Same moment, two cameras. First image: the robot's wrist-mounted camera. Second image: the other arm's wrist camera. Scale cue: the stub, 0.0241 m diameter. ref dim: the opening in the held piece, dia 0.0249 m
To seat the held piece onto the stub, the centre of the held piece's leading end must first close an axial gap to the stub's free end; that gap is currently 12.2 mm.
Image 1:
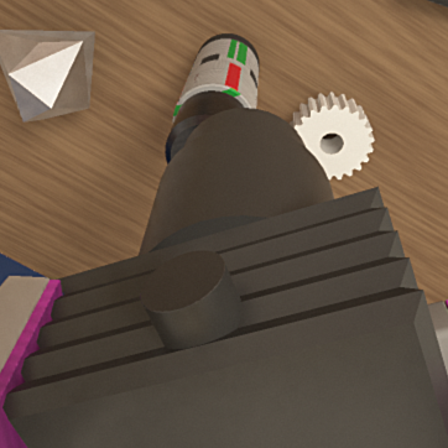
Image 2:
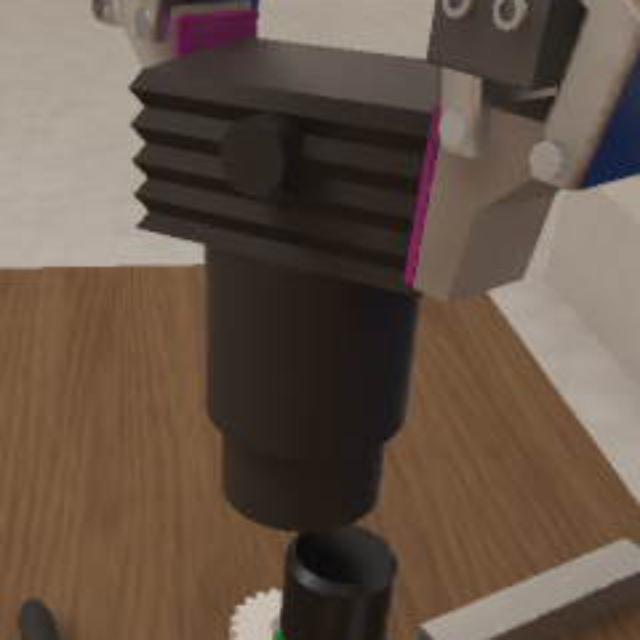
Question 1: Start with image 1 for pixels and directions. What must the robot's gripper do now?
Swing the held piece's back end 2.1 degrees left, pivoting on its leading end. Shift the held piece 10.8 mm left and 4.9 mm to the far side. Then slide it straight on.
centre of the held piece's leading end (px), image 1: [244, 167]
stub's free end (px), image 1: [205, 156]
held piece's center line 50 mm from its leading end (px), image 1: [243, 293]
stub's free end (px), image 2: [342, 551]
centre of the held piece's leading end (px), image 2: [300, 485]
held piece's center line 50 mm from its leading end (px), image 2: [313, 261]
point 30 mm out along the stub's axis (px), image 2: [357, 435]
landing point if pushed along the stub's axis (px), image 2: [295, 529]
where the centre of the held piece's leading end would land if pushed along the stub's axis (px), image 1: [246, 147]
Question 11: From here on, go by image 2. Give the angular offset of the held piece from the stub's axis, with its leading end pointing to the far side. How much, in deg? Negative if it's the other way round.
-1.4
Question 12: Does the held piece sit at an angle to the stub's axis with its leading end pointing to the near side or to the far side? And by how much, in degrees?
near side, 1.4 degrees
